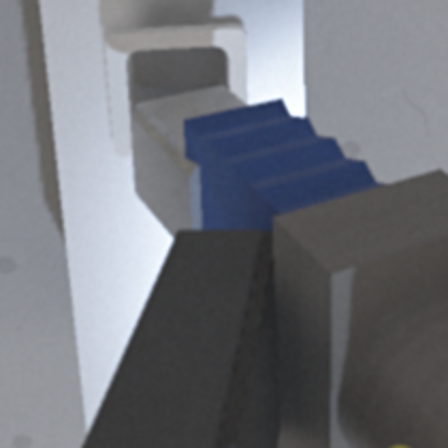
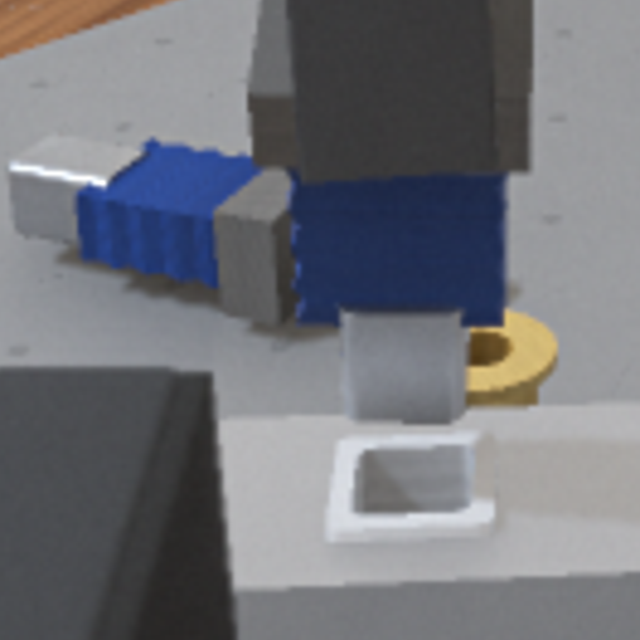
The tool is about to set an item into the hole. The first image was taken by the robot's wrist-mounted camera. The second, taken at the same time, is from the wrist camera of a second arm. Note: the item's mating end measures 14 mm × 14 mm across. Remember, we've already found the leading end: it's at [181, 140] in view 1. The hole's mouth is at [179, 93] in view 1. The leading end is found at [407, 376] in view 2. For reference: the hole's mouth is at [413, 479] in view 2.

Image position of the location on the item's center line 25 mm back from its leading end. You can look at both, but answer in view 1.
[267, 225]

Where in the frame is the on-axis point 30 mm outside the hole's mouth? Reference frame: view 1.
[182, 207]

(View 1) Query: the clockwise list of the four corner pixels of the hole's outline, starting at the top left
[124, 50], [228, 45], [231, 133], [131, 140]

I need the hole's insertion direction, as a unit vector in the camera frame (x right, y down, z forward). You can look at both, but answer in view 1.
[-0.21, -0.39, 0.90]

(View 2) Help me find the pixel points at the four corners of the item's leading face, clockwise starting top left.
[354, 330], [466, 332], [462, 424], [346, 423]

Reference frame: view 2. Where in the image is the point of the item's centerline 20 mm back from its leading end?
[403, 264]

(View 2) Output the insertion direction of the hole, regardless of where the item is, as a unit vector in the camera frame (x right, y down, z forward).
[0.01, 0.94, 0.34]

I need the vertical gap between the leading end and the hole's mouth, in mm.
13.9

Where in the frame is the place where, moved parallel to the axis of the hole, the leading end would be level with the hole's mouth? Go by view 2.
[413, 480]

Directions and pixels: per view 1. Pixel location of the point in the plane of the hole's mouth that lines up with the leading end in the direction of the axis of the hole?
[180, 93]

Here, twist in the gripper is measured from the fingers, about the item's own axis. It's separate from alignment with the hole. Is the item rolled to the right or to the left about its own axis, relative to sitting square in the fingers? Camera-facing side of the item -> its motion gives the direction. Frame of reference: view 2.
left

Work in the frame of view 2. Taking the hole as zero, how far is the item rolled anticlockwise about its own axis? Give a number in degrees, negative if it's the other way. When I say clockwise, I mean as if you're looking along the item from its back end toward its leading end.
-1

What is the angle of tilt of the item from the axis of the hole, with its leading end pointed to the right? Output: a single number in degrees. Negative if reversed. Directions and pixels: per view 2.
-1

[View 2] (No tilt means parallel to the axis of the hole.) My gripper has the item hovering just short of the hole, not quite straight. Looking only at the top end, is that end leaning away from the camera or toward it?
Toward the camera.

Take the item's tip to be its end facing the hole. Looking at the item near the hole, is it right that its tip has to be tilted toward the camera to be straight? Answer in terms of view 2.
Yes
